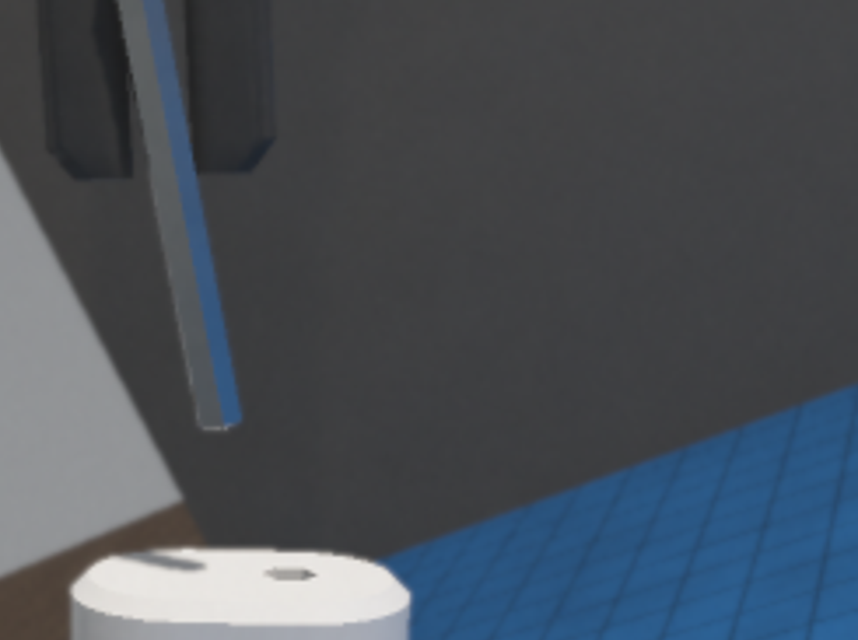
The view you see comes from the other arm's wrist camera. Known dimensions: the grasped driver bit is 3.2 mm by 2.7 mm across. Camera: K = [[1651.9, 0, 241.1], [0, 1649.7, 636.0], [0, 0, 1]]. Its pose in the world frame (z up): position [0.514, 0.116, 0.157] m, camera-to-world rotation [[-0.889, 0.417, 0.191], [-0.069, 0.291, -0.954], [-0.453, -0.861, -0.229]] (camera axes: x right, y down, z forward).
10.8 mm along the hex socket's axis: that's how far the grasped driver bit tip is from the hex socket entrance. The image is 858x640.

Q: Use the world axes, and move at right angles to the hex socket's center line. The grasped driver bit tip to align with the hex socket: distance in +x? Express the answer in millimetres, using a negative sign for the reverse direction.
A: -4
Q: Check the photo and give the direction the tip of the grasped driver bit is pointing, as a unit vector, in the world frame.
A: [0.29, -0.04, -0.96]
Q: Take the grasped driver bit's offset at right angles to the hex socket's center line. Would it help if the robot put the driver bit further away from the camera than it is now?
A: Yes
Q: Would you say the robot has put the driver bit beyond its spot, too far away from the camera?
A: No
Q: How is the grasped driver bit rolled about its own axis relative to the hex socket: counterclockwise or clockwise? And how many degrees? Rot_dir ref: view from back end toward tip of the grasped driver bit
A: Can't tell exactly from this view: somewhere between 35° clockwise and 1° clockwise. A closer look or another angle would help.
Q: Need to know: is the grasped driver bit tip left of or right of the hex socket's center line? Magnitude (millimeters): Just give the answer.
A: 5 mm left
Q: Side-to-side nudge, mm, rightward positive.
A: 5 mm
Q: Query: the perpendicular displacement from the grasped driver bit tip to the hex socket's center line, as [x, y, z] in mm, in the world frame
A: [-4.3, -2.6, -2.3]
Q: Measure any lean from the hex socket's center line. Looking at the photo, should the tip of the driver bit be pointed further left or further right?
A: It should be pointed further left.
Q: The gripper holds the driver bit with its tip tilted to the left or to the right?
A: The tip is tilted to the right.
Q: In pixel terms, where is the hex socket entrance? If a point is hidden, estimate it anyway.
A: [289, 573]
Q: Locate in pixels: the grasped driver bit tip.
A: [220, 425]
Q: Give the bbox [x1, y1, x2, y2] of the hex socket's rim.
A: [262, 567, 316, 580]
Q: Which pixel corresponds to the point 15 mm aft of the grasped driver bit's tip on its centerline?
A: [176, 197]
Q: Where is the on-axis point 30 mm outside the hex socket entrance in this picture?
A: [303, 126]
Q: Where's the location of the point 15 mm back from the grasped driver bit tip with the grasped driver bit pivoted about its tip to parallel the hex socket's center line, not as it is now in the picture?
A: [224, 193]
